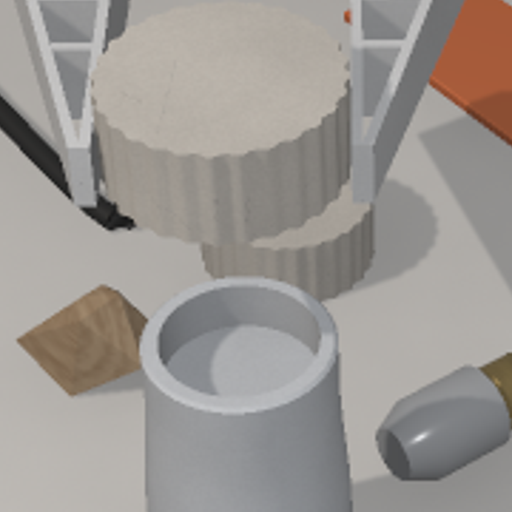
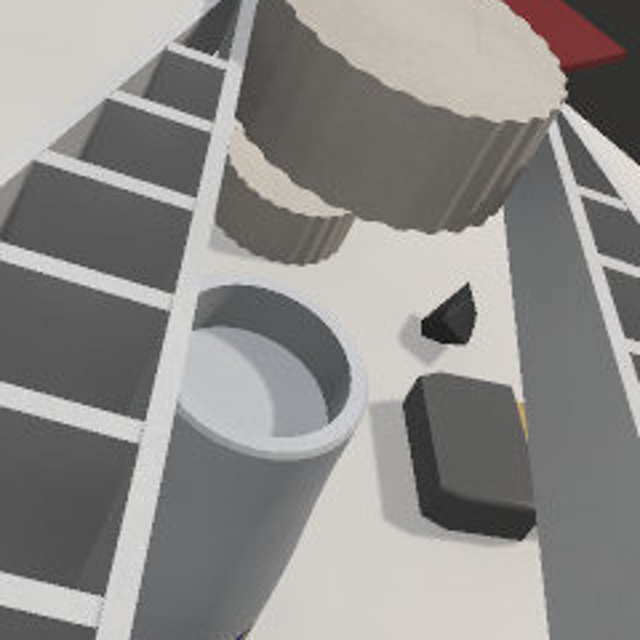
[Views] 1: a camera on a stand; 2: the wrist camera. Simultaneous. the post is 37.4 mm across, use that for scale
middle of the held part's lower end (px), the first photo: (227, 162)
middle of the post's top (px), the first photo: (239, 339)
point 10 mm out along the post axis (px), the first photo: (236, 300)
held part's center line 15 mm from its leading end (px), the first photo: (221, 93)
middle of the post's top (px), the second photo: (262, 355)
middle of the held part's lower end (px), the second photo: (369, 127)
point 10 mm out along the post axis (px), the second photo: (284, 312)
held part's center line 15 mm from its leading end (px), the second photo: (413, 43)
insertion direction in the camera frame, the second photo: [-0.39, 0.80, 0.46]
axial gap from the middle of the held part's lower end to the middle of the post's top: 45.1 mm
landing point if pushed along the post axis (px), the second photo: (263, 340)
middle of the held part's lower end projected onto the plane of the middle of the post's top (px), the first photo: (239, 352)

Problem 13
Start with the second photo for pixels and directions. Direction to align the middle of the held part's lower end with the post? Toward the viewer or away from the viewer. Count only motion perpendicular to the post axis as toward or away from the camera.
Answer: toward

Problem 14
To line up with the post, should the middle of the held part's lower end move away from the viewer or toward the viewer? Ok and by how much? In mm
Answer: toward, 3.2 mm

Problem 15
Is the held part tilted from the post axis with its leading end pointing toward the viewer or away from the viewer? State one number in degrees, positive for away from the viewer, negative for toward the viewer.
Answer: -1

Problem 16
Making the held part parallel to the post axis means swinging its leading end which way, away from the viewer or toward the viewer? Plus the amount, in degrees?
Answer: away, 1°

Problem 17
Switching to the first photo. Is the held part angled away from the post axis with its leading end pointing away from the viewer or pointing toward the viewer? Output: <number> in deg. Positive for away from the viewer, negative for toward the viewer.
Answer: 1
